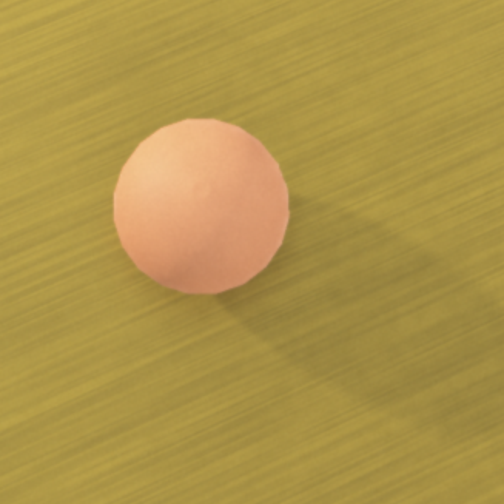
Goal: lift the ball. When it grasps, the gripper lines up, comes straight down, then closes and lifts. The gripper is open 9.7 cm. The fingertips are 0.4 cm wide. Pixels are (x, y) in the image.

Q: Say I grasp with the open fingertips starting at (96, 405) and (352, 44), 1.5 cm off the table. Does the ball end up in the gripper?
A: Yes
